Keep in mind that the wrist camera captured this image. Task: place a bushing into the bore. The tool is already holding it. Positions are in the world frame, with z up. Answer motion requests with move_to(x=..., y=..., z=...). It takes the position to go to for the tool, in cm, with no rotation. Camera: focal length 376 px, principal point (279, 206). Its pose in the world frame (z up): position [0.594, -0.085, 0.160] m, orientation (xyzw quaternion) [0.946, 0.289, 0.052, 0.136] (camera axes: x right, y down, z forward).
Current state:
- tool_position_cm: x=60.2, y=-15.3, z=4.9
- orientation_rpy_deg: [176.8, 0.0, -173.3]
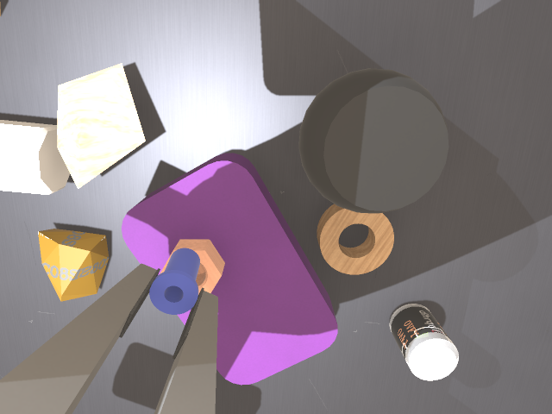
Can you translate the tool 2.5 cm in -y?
move_to(x=60.2, y=-17.8, z=4.9)
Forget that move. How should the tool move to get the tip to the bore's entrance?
move_to(x=60.7, y=-15.8, z=4.7)
